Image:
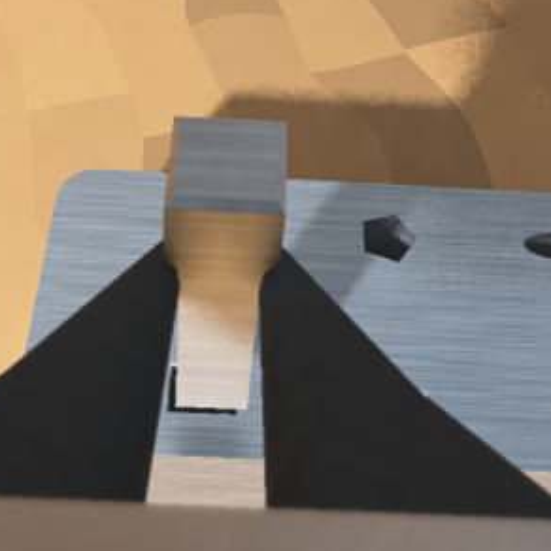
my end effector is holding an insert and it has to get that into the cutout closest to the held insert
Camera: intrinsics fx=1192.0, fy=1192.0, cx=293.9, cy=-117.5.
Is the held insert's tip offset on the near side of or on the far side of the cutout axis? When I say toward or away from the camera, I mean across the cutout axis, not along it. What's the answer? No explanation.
near side

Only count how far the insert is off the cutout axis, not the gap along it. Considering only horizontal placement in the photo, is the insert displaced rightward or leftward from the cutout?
It's displaced rightward.

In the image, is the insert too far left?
No

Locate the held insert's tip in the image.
(213, 383)

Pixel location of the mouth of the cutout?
(203, 389)

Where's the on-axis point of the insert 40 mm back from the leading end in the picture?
(225, 190)

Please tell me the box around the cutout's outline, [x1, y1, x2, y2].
[166, 364, 238, 414]

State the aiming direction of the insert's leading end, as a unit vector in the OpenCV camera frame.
[-0.08, 0.80, 0.60]

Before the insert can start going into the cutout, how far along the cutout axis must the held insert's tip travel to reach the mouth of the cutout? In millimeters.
8 mm

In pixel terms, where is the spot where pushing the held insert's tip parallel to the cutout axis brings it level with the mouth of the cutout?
(210, 416)

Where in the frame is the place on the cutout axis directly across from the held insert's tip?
(205, 356)

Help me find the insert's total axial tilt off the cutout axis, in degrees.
0°
